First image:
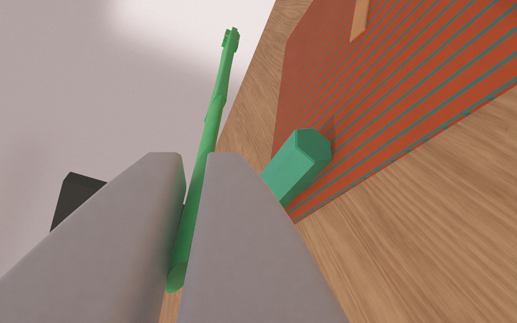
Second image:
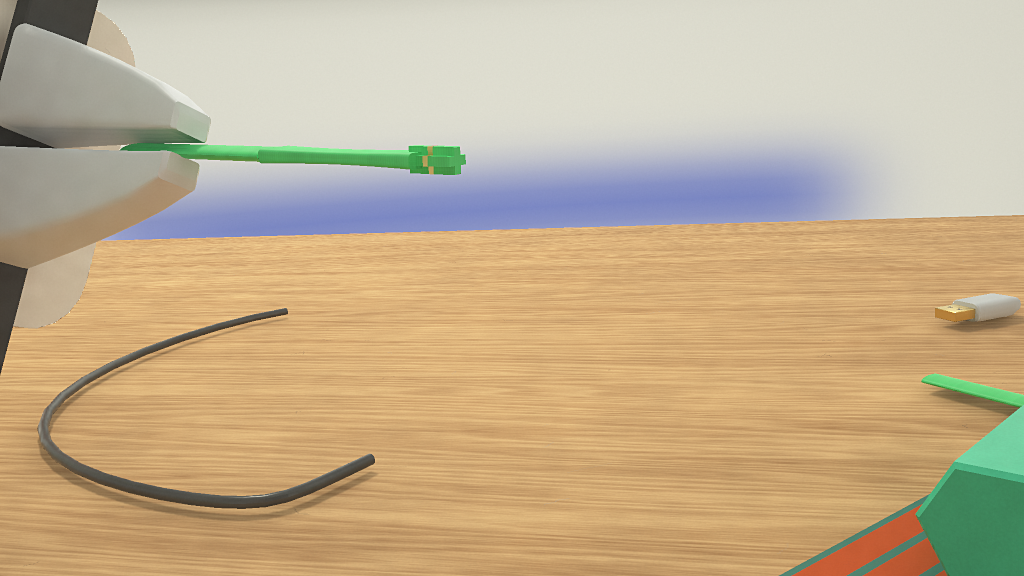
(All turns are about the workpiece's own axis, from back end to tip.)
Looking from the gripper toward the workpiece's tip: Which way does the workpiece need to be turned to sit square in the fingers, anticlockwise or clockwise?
Anticlockwise
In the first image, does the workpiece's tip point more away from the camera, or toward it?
Away
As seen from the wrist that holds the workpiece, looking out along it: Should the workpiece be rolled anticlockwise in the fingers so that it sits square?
Yes
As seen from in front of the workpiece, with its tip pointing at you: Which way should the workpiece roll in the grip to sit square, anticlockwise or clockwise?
Clockwise
